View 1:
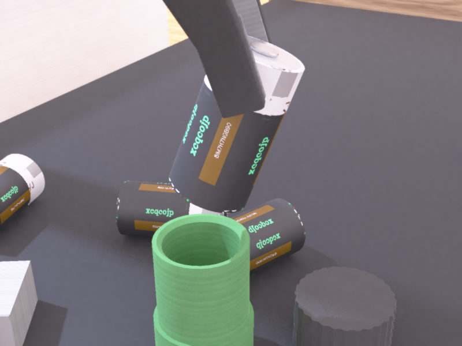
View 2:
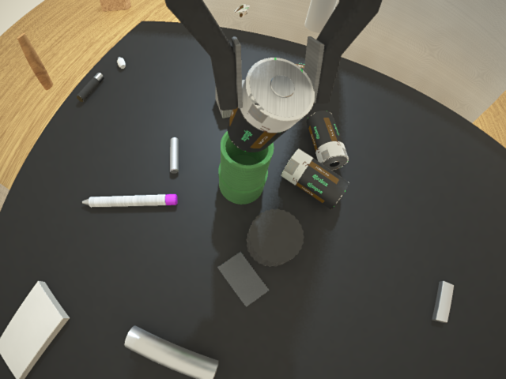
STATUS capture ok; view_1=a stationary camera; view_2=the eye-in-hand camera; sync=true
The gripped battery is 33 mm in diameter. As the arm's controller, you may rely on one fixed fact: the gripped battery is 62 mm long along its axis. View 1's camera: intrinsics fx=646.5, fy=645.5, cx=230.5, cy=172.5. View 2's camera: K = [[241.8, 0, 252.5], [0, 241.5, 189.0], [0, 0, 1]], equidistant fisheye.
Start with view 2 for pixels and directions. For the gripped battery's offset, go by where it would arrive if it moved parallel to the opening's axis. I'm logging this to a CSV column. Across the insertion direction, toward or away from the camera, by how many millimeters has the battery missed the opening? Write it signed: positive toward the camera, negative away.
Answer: 3.3
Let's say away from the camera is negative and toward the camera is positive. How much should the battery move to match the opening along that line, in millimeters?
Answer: -3.3 mm
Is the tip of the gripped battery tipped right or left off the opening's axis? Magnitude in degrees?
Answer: left, 9.7°
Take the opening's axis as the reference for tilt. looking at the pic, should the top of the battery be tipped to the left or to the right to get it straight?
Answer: left
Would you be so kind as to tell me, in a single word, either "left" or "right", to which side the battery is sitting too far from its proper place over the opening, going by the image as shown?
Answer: right
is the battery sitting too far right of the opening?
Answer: yes
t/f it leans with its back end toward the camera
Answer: true
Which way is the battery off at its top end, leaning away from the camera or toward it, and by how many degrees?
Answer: Toward the camera, 18.5°
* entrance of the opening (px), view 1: [201, 239]
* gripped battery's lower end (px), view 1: [207, 190]
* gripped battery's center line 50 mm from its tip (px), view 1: [252, 78]
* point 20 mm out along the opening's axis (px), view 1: [199, 198]
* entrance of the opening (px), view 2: [247, 145]
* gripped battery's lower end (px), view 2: [251, 129]
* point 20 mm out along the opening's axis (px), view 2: [249, 129]
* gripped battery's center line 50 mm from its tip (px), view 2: [274, 97]
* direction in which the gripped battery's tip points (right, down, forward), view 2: [-0.23, 0.08, 0.97]
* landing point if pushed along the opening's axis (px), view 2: [248, 148]
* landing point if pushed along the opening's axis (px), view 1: [208, 239]
